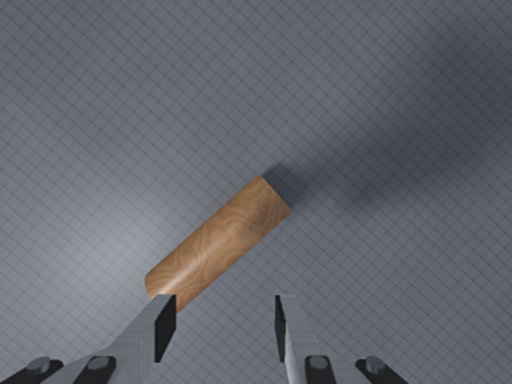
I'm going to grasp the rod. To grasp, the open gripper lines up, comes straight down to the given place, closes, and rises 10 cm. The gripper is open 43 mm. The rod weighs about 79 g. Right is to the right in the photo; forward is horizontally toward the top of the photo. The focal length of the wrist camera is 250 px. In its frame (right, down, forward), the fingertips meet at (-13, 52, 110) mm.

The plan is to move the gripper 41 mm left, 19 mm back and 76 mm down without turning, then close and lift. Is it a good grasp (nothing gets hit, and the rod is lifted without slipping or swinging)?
No.

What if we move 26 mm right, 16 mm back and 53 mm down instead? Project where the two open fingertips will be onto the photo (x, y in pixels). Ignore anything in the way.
(241, 290) and (306, 290)

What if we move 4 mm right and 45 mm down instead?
(204, 272) and (274, 272)

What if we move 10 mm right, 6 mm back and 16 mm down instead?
(206, 304) and (291, 304)
